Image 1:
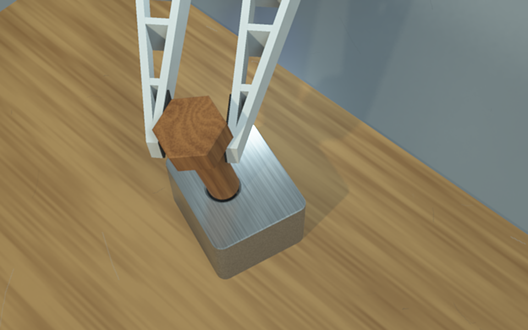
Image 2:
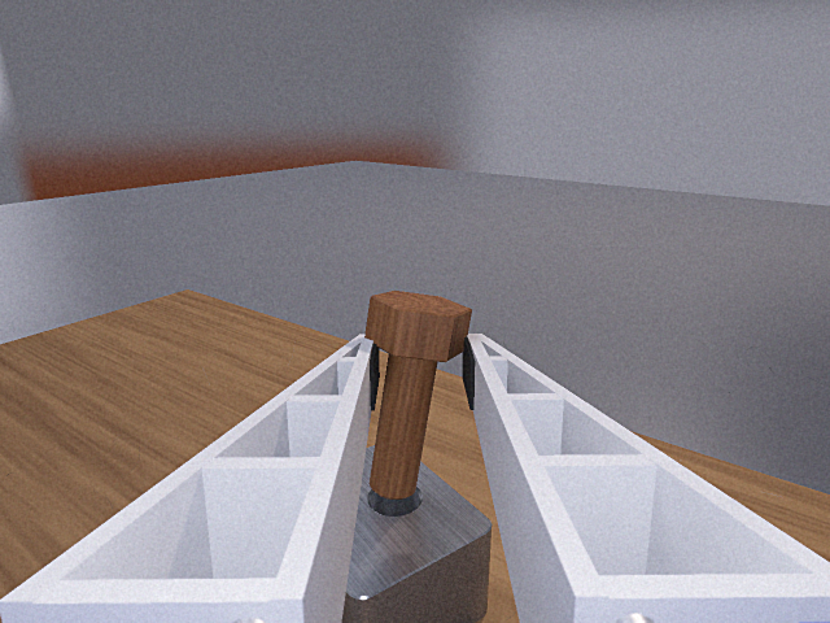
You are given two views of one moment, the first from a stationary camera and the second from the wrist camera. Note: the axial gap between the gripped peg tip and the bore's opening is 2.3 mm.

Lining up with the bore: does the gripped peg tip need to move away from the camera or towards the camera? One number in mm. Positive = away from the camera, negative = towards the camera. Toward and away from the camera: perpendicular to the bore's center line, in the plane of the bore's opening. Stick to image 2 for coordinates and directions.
-0.8

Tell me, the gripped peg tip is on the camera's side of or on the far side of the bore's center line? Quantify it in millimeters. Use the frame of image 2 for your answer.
Far side, 0.8 mm

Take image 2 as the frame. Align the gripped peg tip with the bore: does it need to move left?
No

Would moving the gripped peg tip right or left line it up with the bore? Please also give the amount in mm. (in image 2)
Right, 0.9 mm

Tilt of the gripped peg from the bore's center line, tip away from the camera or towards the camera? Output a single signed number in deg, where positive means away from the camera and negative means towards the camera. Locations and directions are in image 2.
-8

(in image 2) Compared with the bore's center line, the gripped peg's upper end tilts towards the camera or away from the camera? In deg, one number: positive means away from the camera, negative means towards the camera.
8
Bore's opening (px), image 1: x=222, y=186
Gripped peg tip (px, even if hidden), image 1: x=224, y=185
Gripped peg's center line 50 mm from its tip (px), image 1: x=194, y=136
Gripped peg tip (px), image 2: x=391, y=489
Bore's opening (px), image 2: x=395, y=497
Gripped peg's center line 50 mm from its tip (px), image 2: x=417, y=331
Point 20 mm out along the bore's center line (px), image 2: x=393, y=441
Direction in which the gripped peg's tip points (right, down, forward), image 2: [-0.15, 0.96, 0.21]
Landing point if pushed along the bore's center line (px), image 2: x=392, y=495
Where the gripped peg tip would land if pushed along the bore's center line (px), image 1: x=224, y=188

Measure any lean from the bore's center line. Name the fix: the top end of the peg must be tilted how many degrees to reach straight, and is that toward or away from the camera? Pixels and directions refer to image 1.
6 degrees away from the camera

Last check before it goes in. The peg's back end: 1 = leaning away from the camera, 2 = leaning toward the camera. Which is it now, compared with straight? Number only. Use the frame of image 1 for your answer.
2
